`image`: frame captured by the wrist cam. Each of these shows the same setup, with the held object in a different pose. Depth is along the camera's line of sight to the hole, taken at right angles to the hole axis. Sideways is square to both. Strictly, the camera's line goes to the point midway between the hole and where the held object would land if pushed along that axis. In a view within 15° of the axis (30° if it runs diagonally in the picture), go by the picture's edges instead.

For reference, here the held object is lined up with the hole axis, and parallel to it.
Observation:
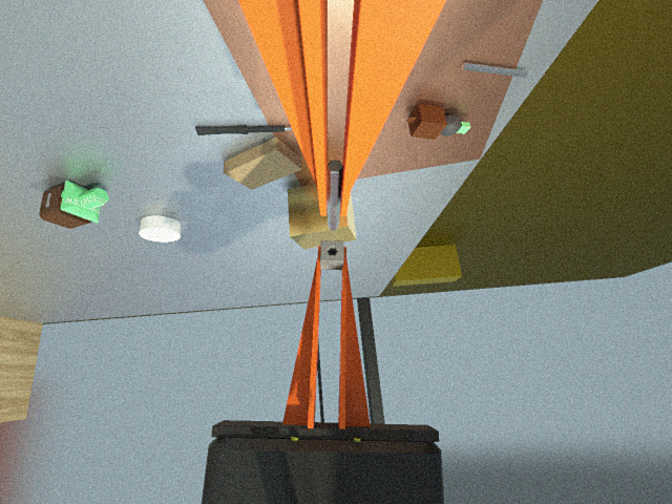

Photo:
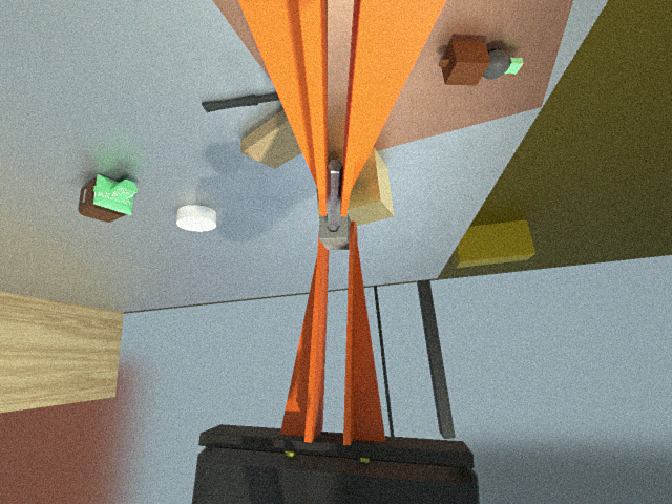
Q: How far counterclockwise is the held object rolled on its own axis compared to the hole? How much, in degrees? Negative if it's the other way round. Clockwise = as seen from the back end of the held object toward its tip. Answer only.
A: 0

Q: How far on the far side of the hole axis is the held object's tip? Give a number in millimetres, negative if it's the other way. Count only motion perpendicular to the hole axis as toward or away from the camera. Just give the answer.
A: -1
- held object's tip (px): (333, 225)
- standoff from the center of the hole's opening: 4 mm

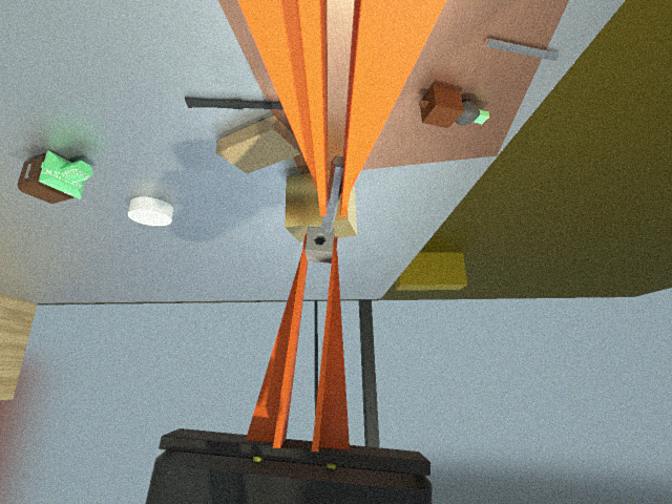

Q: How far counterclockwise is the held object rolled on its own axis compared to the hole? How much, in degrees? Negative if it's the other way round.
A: 4

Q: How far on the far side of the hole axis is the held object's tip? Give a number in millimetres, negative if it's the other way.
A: 1

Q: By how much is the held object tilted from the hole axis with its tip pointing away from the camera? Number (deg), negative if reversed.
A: -3
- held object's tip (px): (326, 229)
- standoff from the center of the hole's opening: 14 mm

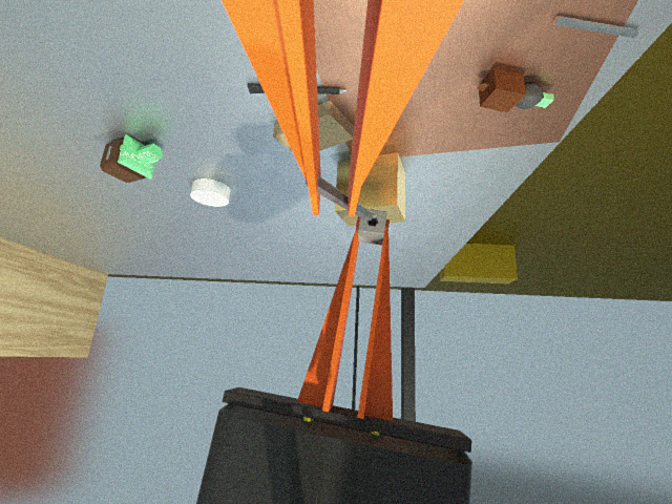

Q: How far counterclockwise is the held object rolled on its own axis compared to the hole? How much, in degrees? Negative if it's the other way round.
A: 22

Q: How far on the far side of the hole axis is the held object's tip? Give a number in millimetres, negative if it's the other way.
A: -5

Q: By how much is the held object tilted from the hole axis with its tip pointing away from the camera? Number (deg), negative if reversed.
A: 7
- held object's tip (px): (368, 215)
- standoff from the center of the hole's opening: 21 mm
